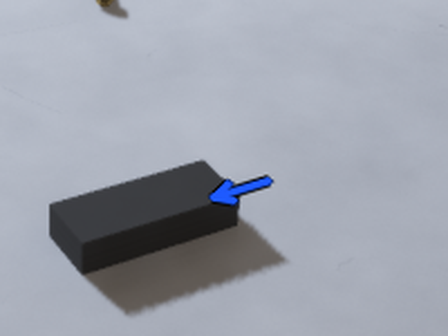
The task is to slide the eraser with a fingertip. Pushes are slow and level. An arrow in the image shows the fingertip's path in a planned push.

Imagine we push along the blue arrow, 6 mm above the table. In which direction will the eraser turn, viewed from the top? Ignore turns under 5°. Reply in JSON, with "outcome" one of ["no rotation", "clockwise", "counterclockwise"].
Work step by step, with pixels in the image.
The push goes from (268, 181) to (214, 197).
In the image, it goes mostly left.
The center of mass is at (145, 215).
The push's line passes through the center of mass.
Pushing left, through the center of mass, slides it with almost no turn.
Answer: {"outcome": "no rotation"}
